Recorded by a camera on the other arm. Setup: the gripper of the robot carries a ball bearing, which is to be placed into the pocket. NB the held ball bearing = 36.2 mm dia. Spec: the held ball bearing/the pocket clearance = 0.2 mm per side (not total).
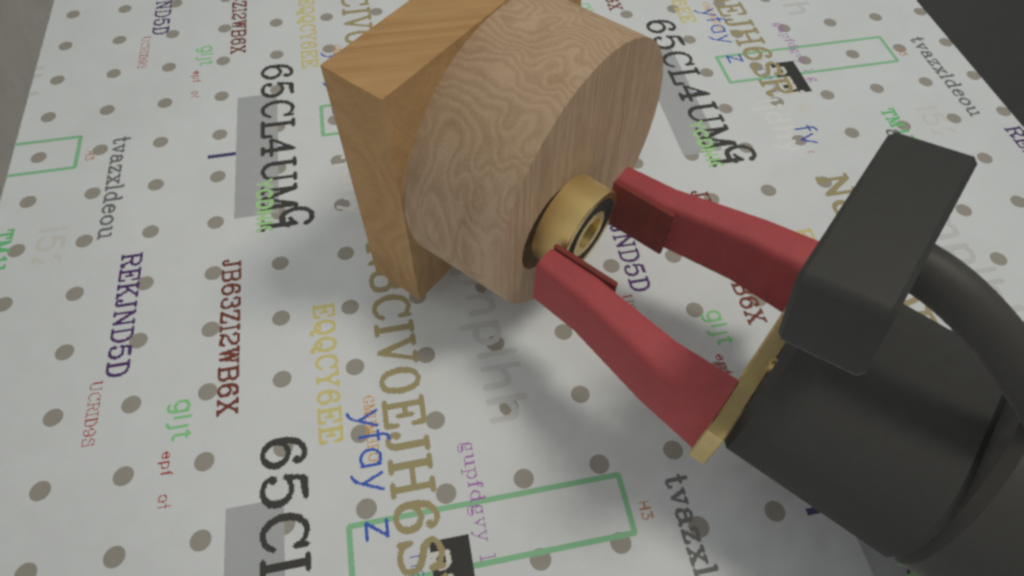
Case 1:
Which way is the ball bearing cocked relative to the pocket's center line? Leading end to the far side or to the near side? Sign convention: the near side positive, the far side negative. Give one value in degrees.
1
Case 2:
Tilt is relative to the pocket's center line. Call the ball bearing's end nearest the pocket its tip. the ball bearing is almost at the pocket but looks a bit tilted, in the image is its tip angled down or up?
its tip is angled up.
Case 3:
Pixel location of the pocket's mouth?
[550, 227]
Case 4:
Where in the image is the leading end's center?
[560, 216]
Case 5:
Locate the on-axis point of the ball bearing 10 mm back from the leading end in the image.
[582, 229]
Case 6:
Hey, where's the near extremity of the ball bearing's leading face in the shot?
[547, 208]
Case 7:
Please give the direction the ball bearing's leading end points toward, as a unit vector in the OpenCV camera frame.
[-0.79, -0.53, 0.31]
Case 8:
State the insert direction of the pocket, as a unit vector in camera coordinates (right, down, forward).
[-0.80, -0.51, 0.32]
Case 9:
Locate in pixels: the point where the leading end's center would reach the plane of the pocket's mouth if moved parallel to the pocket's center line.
[559, 215]
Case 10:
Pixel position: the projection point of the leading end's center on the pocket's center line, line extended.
[552, 228]
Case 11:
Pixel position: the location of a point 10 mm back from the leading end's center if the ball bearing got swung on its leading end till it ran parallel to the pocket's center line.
[582, 228]
